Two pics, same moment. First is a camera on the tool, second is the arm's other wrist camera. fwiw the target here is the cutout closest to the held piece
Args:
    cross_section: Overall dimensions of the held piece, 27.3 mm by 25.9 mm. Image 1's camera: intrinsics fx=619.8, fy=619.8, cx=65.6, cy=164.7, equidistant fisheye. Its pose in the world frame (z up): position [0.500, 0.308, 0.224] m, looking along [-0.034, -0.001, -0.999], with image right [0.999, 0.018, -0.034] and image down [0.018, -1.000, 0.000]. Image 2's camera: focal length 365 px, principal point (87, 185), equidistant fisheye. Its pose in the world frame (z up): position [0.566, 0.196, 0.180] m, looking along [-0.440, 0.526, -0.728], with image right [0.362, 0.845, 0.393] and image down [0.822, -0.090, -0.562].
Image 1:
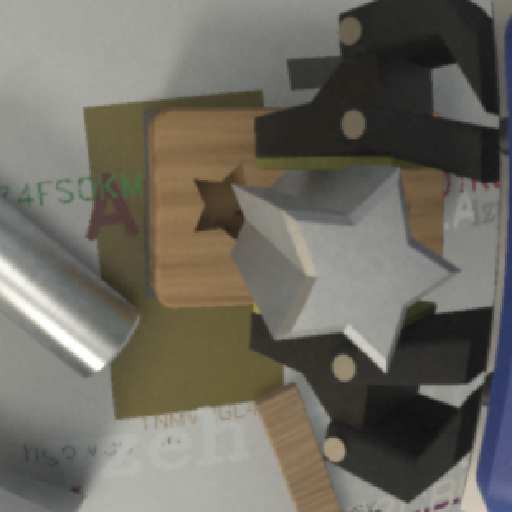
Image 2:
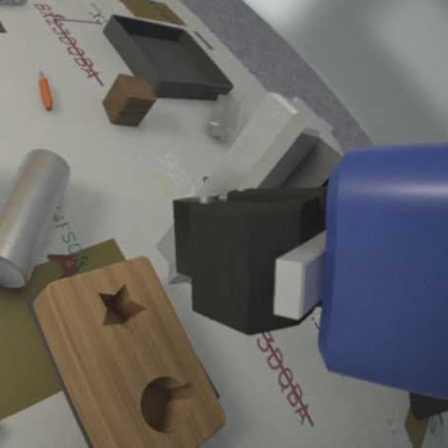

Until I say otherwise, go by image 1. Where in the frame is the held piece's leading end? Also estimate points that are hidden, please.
(277, 218)
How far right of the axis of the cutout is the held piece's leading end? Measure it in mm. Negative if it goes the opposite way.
0
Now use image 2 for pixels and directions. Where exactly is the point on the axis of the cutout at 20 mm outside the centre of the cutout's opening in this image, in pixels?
(142, 295)
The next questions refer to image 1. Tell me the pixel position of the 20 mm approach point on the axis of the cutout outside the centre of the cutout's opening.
(244, 209)
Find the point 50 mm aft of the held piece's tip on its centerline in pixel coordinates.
(325, 248)
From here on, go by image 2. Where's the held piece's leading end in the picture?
(185, 267)
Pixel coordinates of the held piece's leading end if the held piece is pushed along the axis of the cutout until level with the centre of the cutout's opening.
(121, 308)
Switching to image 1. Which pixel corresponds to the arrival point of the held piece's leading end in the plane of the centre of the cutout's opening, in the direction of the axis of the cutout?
(228, 204)
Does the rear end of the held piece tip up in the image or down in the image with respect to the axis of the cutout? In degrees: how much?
Down, 1°
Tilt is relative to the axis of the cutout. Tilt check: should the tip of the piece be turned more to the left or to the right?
left
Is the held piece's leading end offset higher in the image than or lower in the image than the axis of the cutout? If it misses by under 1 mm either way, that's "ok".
ok
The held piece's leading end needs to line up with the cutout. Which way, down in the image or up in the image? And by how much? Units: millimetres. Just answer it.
0 mm
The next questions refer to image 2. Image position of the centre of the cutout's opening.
(121, 309)
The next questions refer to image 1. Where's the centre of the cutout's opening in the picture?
(228, 204)
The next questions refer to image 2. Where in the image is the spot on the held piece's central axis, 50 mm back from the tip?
(265, 177)
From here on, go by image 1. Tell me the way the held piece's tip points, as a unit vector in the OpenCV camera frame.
[0.18, -0.01, 0.98]
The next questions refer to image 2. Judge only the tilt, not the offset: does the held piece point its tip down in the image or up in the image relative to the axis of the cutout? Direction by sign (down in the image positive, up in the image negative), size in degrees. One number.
8
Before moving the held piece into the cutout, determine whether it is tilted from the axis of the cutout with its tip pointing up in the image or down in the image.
Down
